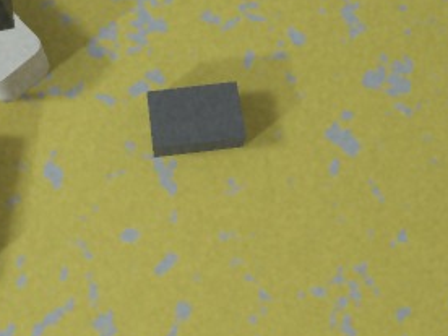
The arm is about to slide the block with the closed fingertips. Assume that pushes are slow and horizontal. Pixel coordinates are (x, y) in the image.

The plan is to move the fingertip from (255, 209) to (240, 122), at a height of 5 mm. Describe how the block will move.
It slides, and turns counterclockwise by about 30° (seen from above).

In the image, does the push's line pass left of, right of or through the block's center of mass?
Right of it

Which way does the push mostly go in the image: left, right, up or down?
up
